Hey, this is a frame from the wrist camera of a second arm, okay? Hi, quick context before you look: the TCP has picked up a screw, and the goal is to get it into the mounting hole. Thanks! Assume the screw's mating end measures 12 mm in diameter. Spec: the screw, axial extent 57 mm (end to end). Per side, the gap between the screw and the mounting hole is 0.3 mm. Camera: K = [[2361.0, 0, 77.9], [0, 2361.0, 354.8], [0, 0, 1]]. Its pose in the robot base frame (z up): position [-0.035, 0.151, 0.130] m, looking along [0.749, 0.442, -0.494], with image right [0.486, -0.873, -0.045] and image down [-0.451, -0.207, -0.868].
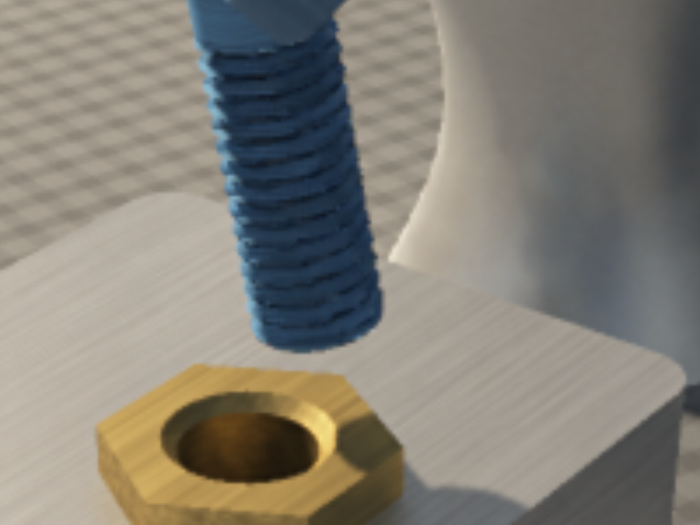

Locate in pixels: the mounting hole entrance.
(248, 436)
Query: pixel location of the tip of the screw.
(318, 321)
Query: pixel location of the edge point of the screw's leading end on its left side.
(253, 330)
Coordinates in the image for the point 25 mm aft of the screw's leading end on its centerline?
(270, 58)
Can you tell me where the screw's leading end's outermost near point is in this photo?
(319, 353)
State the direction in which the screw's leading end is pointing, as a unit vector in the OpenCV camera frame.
[0.21, 0.86, 0.47]
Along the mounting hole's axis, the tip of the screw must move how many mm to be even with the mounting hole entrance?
8.0 mm
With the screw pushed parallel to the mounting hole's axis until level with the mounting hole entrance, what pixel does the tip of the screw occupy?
(318, 399)
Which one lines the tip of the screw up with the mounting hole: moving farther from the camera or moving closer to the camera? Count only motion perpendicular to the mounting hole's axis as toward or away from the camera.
Closer
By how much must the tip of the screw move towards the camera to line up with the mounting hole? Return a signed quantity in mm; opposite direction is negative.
6.2
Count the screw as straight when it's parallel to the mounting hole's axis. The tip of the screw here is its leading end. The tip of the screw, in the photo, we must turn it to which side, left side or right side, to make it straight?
left
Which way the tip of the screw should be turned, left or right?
It should be turned to the left.
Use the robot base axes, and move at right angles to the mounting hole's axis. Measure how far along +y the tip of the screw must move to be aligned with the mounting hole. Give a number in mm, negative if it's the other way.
3.0
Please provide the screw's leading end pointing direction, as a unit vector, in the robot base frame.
[0.06, -0.15, -0.99]
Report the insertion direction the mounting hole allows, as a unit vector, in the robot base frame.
[0.00, 0.00, -1.00]
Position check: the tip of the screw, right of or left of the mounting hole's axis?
Right
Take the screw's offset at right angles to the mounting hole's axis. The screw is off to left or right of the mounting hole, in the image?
Right
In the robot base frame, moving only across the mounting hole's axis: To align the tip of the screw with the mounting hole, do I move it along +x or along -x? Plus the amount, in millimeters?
-x, 8.2 mm
